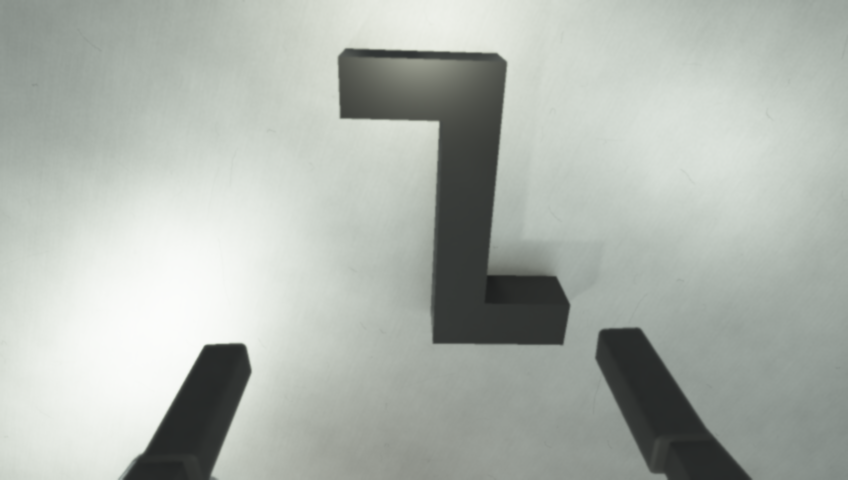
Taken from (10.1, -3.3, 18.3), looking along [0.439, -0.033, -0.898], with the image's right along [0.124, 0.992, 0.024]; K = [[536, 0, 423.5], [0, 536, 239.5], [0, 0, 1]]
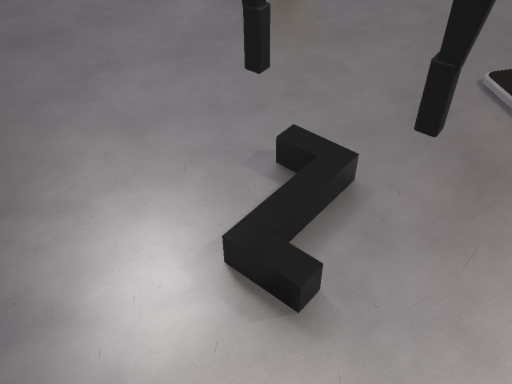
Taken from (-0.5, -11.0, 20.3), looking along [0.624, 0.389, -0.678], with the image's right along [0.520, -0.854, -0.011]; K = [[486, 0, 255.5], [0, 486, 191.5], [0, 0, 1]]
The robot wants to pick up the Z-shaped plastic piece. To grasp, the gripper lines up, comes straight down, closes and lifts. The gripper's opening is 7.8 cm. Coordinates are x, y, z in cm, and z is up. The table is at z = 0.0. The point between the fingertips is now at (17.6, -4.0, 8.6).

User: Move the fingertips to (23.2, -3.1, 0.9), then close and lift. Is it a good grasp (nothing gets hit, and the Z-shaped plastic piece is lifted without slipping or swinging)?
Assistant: No.
